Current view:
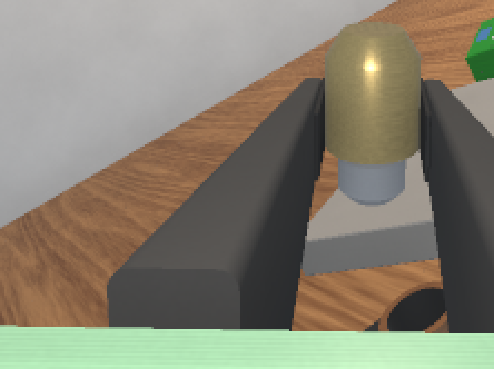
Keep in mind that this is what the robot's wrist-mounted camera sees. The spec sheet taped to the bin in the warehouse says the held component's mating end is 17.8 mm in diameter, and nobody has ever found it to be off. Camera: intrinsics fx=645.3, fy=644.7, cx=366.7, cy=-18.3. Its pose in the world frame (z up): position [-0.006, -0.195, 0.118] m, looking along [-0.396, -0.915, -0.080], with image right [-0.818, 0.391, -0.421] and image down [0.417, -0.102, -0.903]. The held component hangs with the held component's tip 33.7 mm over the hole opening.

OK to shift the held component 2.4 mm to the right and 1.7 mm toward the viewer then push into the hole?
Not yet. That move goes the wrong way. Swing the held component's rear end 24.1° to the left and 9.2° away from the viewer, pivoting on its bottom. Move the held component 2.4 mm to the left and 1.7 mm toward the viewer. Then push it straight in.

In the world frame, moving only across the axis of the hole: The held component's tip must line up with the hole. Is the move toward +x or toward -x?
+x

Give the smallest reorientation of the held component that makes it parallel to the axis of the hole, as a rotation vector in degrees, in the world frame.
[15, 21, 0]

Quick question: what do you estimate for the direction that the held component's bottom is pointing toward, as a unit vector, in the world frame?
[0.36, -0.25, -0.90]

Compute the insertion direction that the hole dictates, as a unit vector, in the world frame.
[0.00, 0.00, -1.00]
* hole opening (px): (417, 310)
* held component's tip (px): (371, 194)
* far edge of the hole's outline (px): (410, 294)
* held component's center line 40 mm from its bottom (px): (373, 48)
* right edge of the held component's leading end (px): (394, 191)
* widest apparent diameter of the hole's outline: 69 px
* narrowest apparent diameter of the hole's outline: 38 px
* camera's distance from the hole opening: 19.4 cm
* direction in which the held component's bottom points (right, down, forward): [-0.01, 0.99, 0.16]
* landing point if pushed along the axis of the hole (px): (424, 303)
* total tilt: 25.7°
